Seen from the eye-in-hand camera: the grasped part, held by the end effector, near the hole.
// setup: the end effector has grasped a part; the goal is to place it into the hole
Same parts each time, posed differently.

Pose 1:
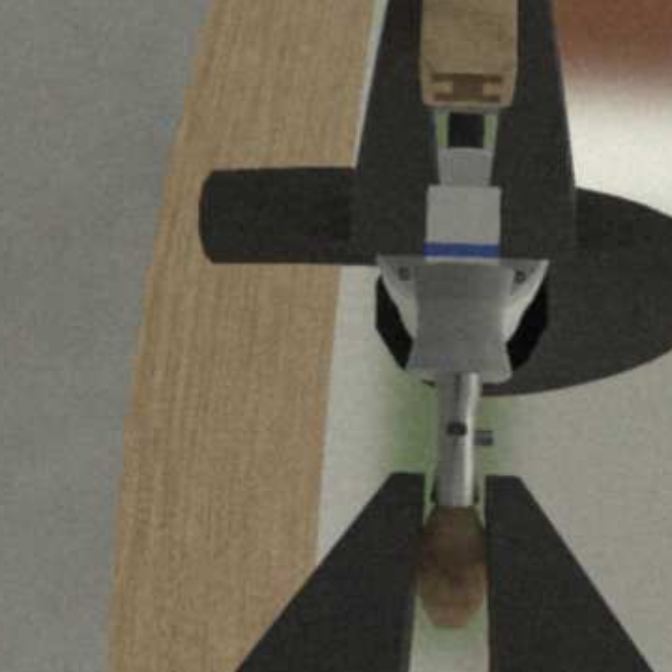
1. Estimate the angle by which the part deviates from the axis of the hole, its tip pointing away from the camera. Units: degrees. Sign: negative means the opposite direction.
0.0

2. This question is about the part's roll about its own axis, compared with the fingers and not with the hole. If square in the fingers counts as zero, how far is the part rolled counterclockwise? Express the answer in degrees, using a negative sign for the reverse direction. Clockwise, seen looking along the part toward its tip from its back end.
0.0
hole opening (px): [467, 88]
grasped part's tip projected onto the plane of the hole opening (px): [467, 88]

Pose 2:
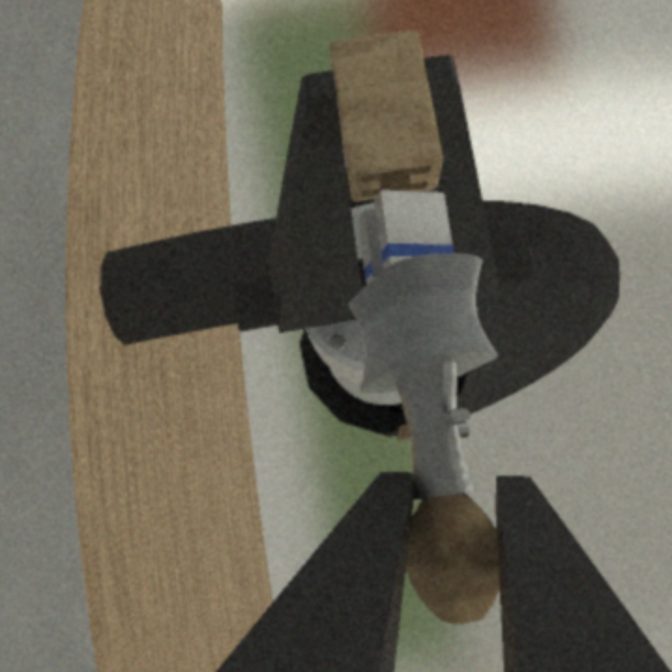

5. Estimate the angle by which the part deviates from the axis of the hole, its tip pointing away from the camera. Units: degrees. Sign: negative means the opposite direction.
+5.0

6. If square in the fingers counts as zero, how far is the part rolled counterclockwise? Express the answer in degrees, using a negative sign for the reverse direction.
-26.0
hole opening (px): [395, 181]
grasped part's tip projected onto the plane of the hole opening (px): [395, 177]

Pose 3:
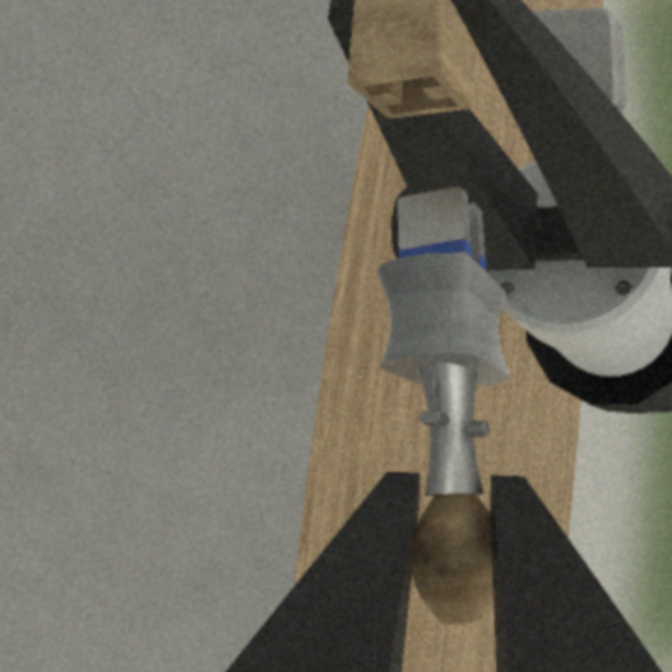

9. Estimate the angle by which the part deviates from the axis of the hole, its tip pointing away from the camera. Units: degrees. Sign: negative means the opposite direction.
+6.9

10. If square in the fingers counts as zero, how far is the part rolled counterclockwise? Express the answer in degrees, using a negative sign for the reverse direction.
+19.0
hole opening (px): [411, 96]
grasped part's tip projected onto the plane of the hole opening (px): [443, 127]

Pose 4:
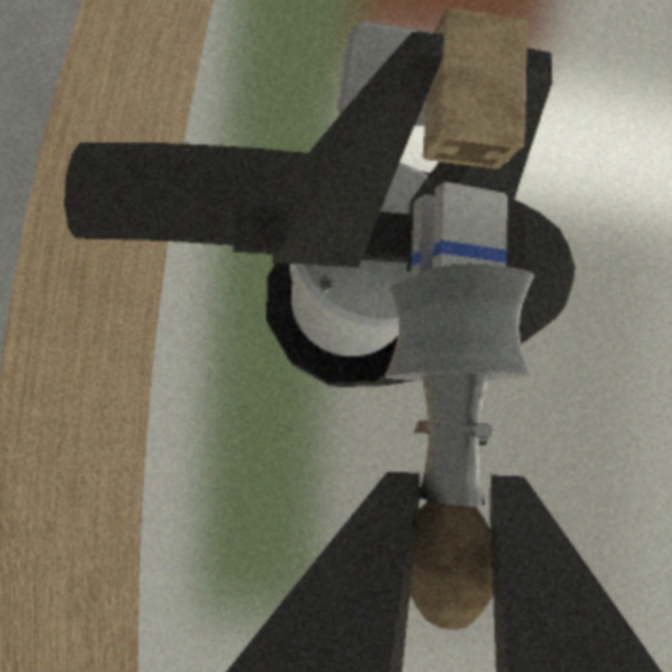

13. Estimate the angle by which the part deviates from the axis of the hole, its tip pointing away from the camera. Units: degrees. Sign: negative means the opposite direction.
+2.1

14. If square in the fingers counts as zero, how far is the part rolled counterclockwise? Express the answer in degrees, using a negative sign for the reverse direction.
-27.3
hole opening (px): [471, 152]
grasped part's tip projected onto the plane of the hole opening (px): [463, 127]

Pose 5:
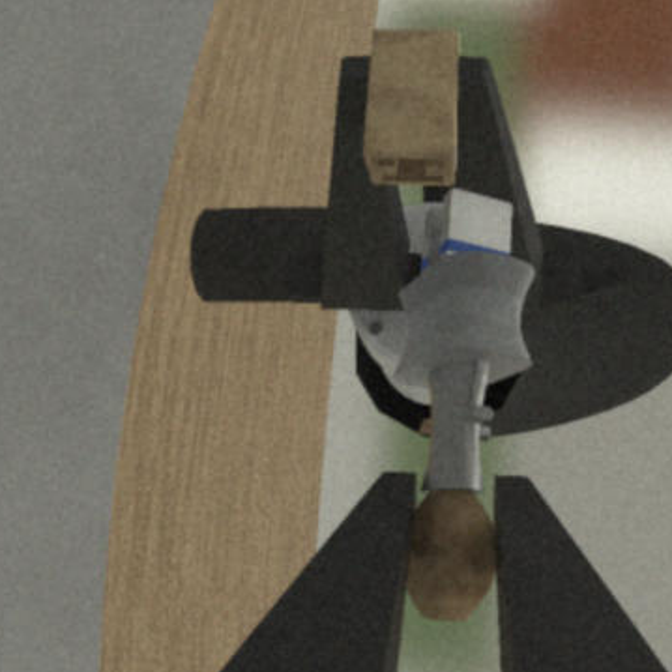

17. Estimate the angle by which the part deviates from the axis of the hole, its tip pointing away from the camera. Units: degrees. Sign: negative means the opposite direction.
+7.6

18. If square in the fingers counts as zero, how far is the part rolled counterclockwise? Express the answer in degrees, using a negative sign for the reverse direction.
-24.6
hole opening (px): [410, 170]
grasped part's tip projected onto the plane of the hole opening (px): [469, 168]

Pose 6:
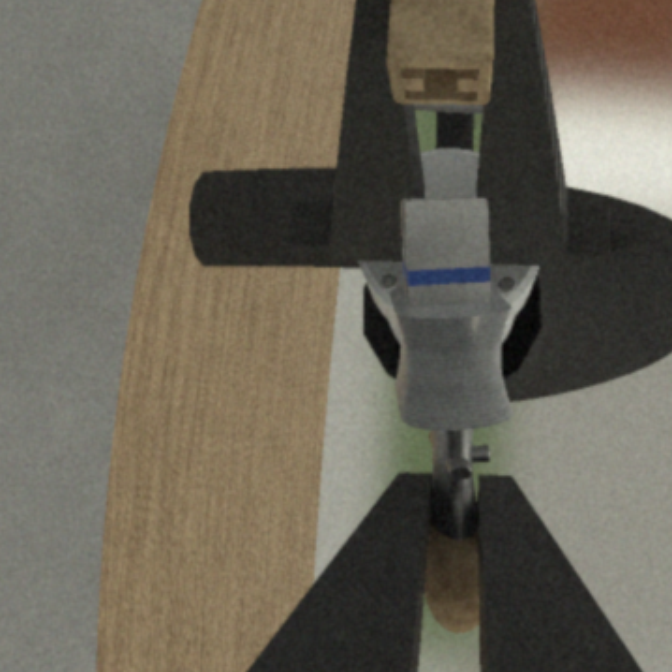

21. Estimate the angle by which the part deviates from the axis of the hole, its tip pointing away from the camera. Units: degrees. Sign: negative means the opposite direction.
-19.3

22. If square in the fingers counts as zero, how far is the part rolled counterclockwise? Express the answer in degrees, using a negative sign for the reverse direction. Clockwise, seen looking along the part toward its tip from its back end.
-8.3
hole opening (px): [440, 85]
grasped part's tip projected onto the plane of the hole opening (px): [447, 69]

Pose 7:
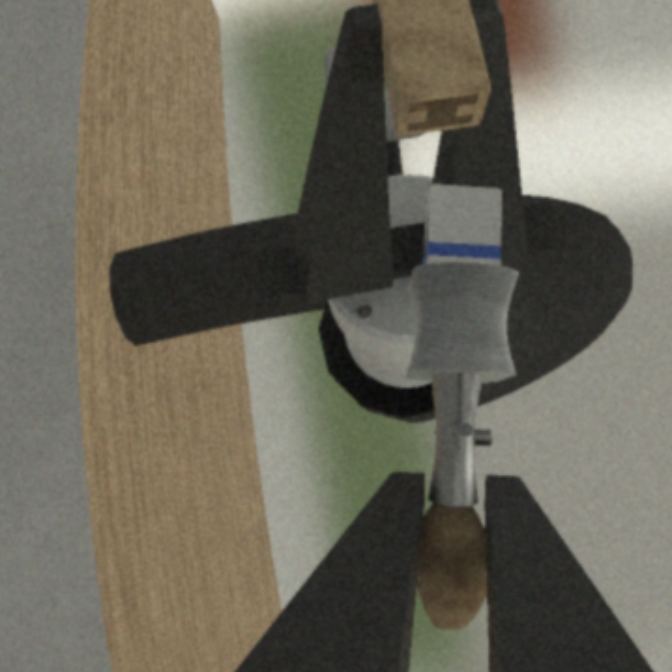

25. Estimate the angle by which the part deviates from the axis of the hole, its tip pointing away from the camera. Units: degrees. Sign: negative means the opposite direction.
-0.2

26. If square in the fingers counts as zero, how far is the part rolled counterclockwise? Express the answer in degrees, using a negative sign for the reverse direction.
-6.2
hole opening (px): [441, 113]
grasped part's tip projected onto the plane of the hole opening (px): [443, 107]

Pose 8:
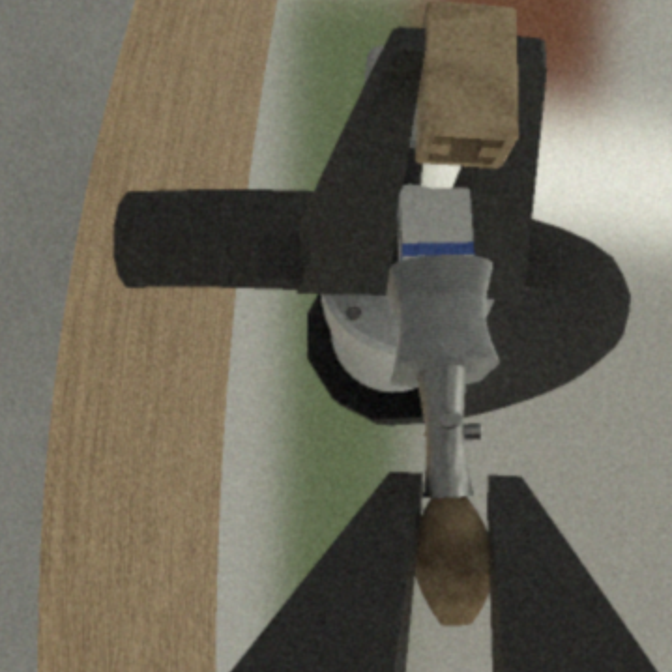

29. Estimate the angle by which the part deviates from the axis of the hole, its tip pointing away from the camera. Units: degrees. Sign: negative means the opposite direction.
+3.6

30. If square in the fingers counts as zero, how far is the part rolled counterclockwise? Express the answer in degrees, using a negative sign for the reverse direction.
-6.8
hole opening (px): [464, 150]
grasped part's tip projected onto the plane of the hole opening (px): [432, 150]
